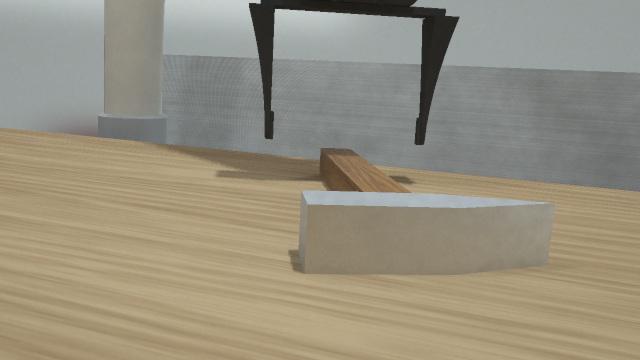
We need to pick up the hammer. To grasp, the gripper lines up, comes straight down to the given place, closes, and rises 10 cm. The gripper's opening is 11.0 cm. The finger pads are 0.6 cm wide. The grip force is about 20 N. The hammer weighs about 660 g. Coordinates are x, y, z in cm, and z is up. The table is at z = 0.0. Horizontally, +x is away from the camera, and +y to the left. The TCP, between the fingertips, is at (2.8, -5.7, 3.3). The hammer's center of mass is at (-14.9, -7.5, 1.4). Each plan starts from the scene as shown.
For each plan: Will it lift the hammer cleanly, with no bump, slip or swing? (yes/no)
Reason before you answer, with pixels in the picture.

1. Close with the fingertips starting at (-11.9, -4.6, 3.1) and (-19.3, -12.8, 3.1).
Open fingertips: (337, 173) and (555, 215)
Their height above the table: 3.1 cm
Way in: clear.
Between the pads: nothing. They close 0.3 cm short of it.
Answer: no

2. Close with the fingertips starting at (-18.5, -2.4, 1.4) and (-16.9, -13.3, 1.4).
Open fingertips: (284, 240) and (539, 242)
Their height above the table: 1.4 cm
Way in: clear.
The fingers overlap it by 1.5 cm from their tips.
They meet a corner or a slope.
That's too steep for friction to hold.
Answer: no
